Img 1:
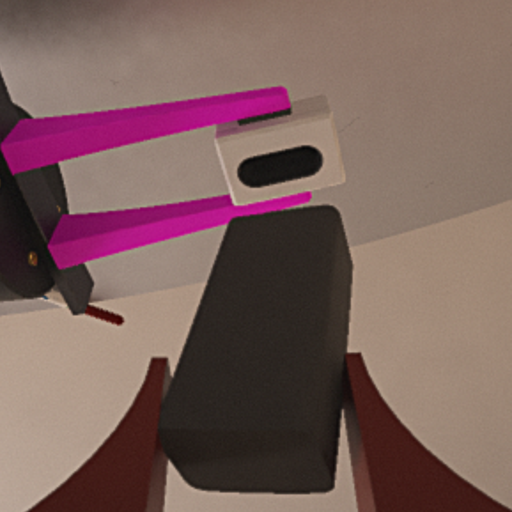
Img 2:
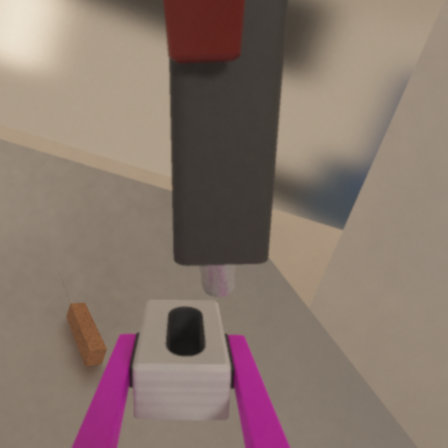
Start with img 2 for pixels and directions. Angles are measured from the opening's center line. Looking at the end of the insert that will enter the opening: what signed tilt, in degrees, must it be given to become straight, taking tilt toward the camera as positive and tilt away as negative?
11°

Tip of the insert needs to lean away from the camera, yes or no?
No

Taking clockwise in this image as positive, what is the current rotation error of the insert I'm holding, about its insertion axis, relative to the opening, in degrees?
-2°

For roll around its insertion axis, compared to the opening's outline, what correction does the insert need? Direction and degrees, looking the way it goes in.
Clockwise 2°

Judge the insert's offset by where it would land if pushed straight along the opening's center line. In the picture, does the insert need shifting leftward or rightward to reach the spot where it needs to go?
It needs shifting leftward.

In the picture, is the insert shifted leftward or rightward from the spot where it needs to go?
It's shifted rightward.

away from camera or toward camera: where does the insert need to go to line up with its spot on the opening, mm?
toward camera, 3 mm

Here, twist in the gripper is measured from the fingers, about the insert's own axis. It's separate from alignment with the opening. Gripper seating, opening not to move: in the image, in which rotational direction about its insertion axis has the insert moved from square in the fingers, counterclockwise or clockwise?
Counterclockwise

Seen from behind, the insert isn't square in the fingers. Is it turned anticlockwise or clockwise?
anticlockwise

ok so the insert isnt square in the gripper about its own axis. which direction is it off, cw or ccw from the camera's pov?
ccw
